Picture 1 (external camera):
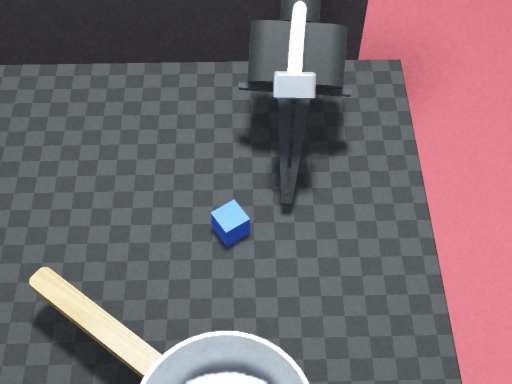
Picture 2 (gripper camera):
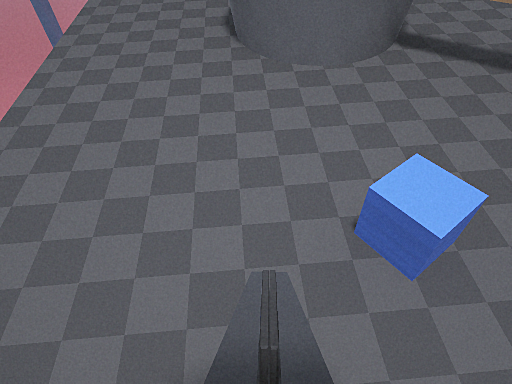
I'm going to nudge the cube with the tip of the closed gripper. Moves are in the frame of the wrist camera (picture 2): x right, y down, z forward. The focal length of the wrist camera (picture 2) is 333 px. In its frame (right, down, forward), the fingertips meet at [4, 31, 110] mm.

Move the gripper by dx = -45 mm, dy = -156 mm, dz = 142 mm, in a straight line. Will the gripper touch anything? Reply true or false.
false

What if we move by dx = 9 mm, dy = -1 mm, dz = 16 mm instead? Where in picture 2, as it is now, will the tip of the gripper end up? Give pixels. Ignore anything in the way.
[292, 272]

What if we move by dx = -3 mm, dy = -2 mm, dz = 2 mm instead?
[260, 279]

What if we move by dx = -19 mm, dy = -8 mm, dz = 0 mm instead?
[212, 260]

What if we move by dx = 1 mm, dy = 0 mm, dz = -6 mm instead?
[271, 290]
